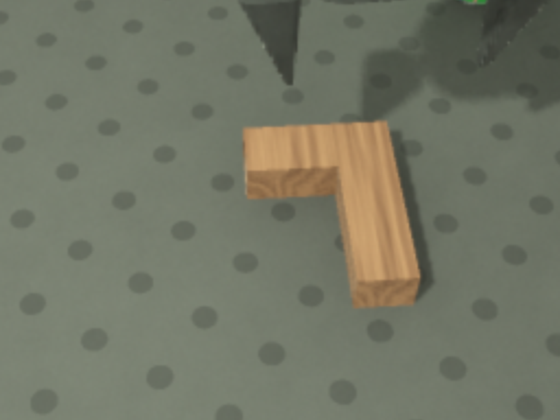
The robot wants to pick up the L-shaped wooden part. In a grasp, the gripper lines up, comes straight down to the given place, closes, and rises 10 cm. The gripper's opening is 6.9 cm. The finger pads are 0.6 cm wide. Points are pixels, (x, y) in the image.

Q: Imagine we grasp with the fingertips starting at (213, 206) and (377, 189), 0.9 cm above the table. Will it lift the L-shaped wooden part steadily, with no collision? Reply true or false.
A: false
